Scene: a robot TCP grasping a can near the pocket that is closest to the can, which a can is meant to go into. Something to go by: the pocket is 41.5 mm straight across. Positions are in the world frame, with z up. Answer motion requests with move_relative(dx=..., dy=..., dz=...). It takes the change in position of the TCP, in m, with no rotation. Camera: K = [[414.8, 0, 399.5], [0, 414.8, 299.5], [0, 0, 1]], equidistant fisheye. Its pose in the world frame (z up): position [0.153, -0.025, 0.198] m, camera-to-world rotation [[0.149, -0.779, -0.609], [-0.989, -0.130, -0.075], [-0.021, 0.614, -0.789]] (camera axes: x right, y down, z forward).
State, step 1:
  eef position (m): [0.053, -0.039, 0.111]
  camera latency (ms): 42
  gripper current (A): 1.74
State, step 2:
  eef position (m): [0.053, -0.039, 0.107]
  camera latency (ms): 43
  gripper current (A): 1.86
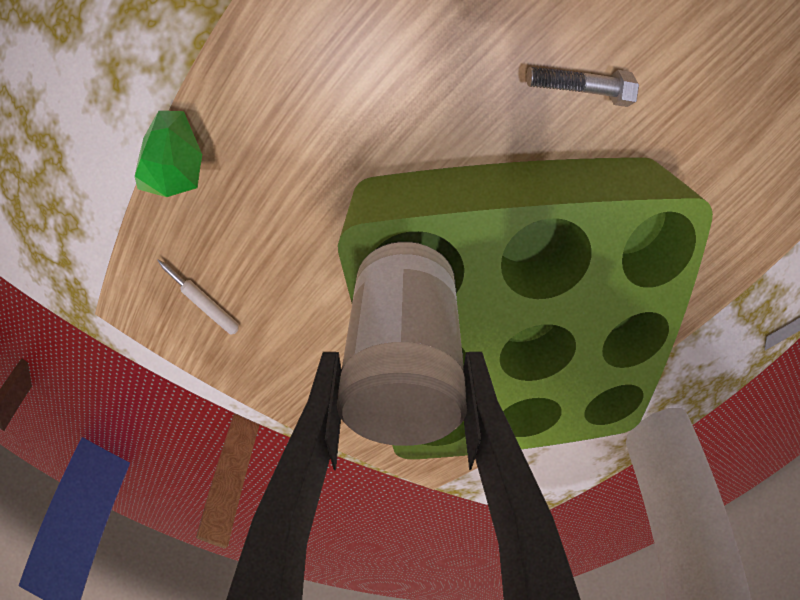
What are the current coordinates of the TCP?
[0.053, -0.039, 0.107]
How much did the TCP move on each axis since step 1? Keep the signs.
[0.000, 0.000, -0.004]
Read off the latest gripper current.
1.86 A
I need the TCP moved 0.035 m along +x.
move_relative(dx=0.035, dy=0.000, dz=0.000)
